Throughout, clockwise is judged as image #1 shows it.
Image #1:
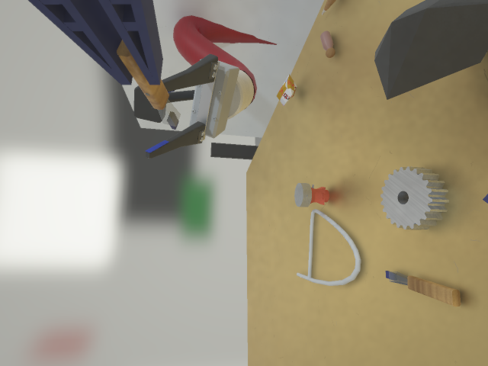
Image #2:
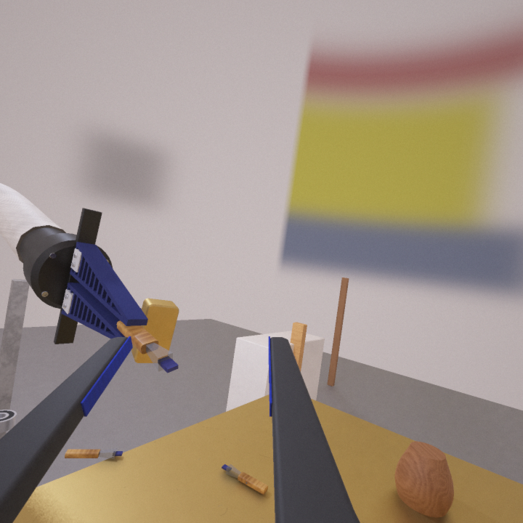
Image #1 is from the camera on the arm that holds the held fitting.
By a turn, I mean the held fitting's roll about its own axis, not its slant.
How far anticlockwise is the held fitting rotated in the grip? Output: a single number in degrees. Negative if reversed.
-15
